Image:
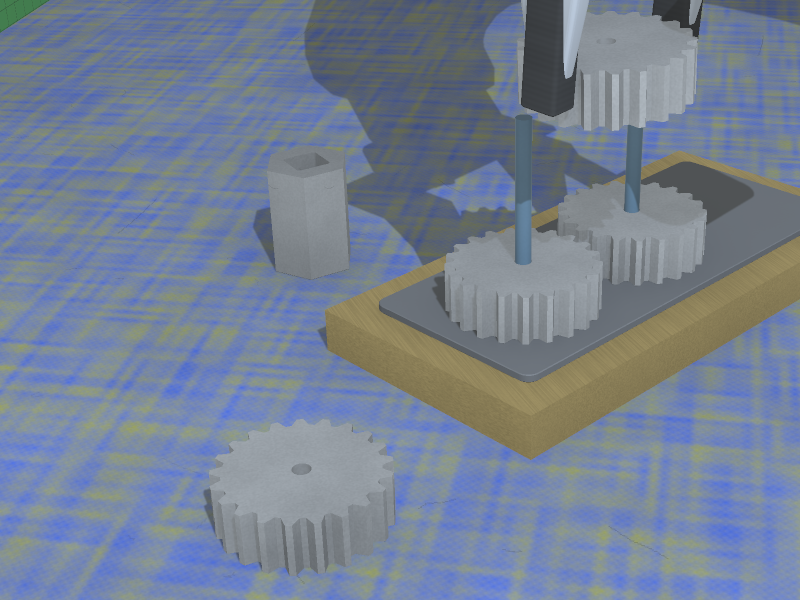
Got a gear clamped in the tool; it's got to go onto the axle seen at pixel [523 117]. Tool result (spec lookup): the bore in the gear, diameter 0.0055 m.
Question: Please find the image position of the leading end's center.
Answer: [606, 95]

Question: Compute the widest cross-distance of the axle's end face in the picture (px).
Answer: 17

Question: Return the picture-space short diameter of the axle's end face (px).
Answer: 6

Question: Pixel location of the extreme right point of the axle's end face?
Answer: [532, 117]

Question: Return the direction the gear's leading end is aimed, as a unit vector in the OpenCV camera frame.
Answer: [0.07, 0.86, 0.51]

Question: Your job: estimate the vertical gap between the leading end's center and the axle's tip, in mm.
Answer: 12.8

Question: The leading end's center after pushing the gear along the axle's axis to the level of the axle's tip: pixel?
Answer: [604, 137]

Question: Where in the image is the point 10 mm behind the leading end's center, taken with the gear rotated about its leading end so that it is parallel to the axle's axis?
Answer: [607, 61]

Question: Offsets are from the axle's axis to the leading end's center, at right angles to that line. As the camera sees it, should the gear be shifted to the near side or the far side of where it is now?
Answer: the far side

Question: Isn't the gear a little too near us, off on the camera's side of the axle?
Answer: Yes

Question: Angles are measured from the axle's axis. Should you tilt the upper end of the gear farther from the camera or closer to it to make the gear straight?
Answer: farther

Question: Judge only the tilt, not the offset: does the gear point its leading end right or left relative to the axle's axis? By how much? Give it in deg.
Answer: 2 deg right

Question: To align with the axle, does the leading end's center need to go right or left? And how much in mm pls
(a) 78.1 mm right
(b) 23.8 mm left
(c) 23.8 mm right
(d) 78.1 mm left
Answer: b

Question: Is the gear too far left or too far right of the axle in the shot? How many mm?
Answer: Right, 23.8 mm
